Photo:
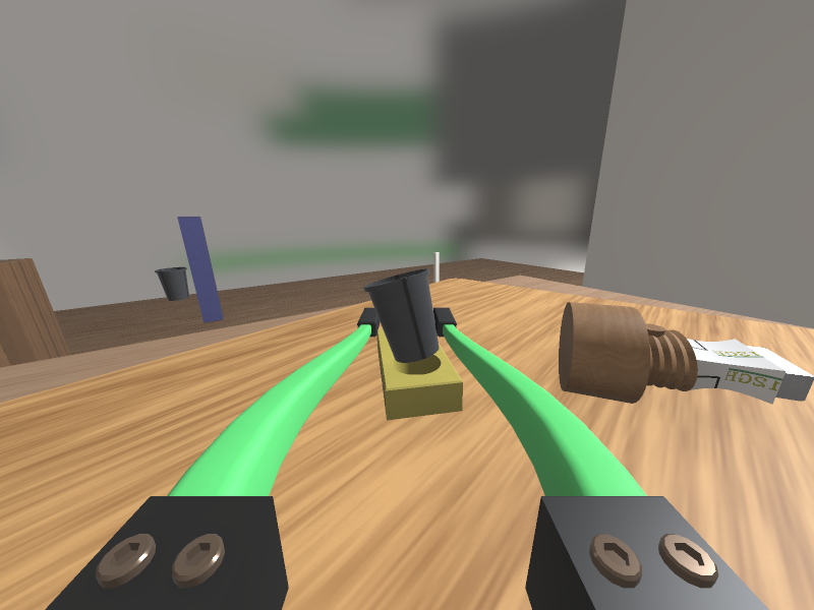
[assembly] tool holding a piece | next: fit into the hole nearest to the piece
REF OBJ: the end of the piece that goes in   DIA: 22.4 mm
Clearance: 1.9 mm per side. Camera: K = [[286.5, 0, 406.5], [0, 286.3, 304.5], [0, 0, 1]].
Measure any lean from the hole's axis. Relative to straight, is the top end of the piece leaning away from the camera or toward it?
It leans 5.8 degrees away from the camera.
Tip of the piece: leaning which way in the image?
Right
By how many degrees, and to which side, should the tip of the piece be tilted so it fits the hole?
13.7° to the left
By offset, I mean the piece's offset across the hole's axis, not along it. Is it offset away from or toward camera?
Toward
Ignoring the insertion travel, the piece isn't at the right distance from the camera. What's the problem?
It's too close to the camera.
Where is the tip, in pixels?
(416, 352)
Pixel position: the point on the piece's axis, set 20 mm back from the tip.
(406, 313)
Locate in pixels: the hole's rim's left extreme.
(392, 362)
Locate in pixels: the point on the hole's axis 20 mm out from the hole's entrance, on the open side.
(415, 327)
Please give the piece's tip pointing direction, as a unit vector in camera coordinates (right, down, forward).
[0.26, 0.95, 0.18]
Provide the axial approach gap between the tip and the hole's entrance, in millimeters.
11.4 mm
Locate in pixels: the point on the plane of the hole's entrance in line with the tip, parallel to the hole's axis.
(417, 373)
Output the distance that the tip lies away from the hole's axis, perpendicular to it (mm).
11.2 mm
